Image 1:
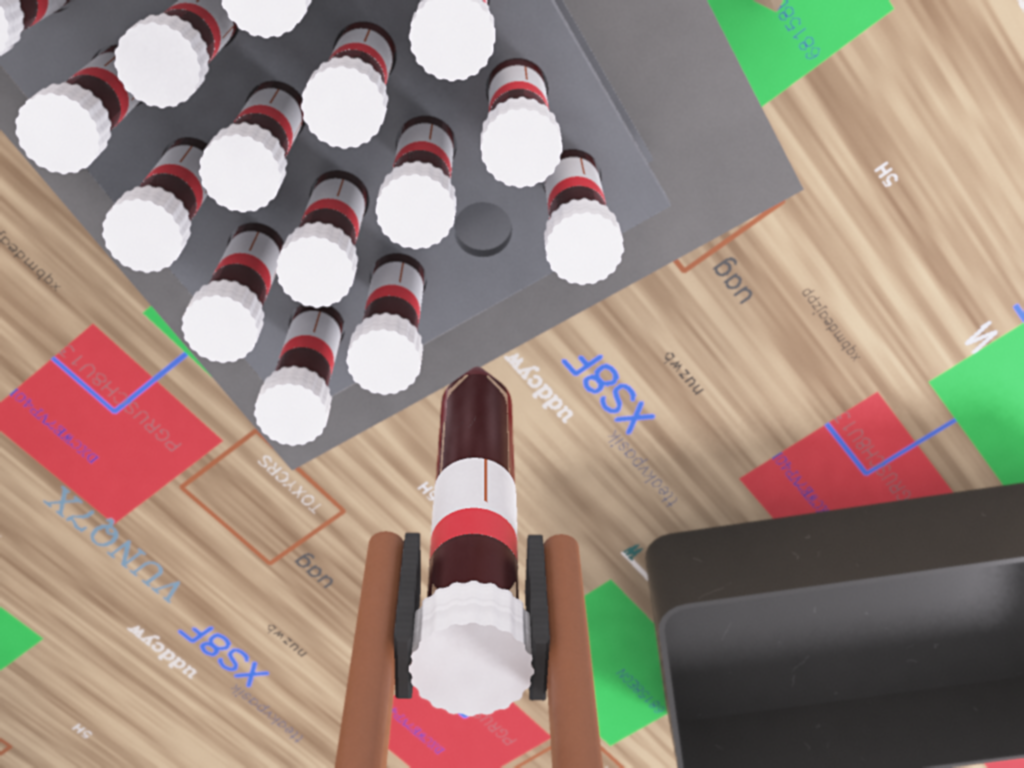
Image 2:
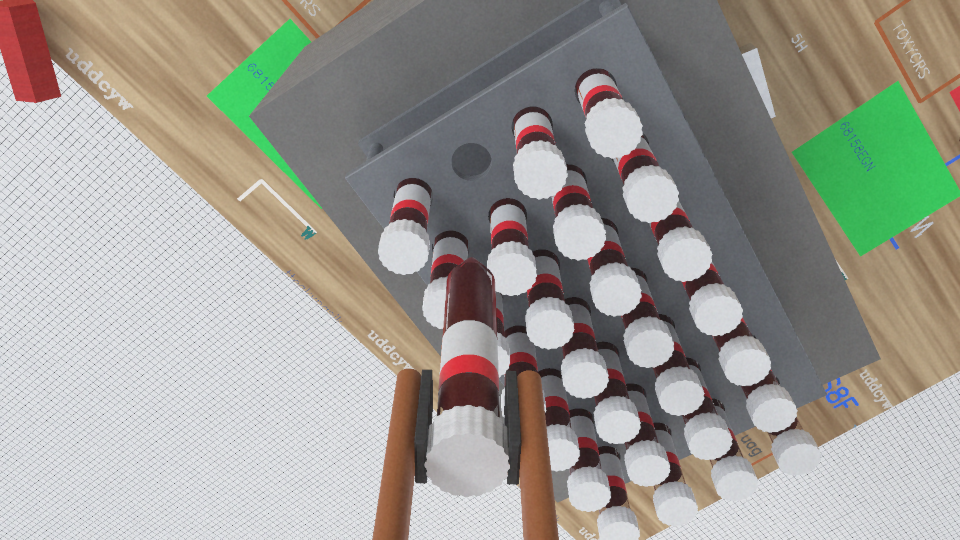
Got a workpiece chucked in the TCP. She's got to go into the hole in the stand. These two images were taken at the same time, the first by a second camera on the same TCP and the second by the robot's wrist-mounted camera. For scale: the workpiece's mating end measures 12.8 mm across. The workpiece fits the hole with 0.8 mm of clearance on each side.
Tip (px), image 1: (477,374)
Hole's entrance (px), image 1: (482,230)
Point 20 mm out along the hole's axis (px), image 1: (482,262)
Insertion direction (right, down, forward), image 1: [-0.01, -0.49, 0.87]
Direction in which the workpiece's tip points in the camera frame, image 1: [-0.01, -0.49, 0.87]
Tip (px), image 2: (471,262)
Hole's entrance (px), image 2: (471,162)
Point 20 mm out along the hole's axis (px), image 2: (471,184)
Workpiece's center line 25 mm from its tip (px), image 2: (470,311)
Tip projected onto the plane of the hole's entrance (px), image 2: (473,162)
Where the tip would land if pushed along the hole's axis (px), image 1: (480,228)
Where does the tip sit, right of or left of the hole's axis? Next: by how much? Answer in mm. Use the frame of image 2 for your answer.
0.6 mm right
